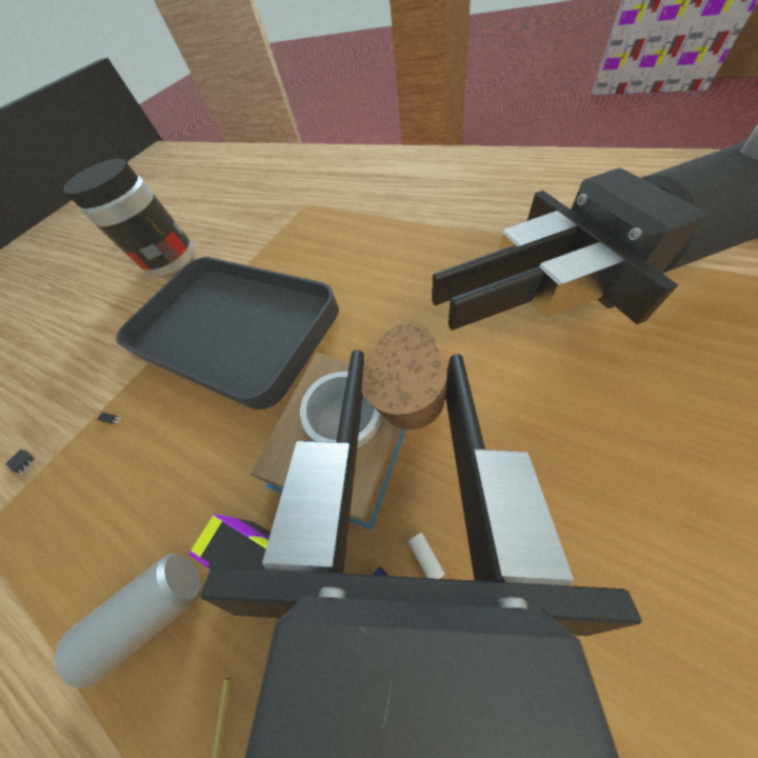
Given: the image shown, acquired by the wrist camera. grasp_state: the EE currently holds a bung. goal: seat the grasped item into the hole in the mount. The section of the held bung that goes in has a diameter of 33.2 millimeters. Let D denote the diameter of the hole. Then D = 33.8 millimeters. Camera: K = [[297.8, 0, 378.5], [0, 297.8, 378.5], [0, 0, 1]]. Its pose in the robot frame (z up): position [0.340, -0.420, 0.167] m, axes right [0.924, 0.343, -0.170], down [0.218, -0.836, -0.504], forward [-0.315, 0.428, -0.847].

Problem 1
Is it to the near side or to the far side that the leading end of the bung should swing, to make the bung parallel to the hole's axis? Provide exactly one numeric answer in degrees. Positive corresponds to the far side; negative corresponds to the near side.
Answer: 2
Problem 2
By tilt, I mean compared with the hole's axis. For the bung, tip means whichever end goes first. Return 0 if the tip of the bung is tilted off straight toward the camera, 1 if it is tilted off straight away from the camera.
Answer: 0
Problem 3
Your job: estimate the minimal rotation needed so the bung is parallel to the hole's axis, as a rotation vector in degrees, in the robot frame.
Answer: [-3, 11, 0]
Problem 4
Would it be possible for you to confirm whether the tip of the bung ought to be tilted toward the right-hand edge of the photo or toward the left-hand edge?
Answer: It ought to be tilted toward the left-hand edge.
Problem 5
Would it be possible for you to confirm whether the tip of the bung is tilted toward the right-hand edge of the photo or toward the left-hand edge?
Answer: It is tilted toward the right-hand edge.
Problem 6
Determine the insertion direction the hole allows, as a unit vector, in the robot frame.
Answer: [-0.12, 0.00, -0.99]
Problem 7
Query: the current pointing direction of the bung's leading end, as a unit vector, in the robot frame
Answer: [0.07, 0.06, -1.00]
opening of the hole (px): (340, 406)
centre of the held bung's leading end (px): (411, 398)
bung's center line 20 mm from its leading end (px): (403, 378)
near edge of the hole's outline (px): (343, 439)
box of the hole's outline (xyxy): [306, 376, 374, 440]
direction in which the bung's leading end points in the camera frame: [0.25, 0.47, 0.85]
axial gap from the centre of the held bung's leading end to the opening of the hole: 6.1 mm
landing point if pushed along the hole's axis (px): (411, 403)
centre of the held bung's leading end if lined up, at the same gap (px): (338, 401)
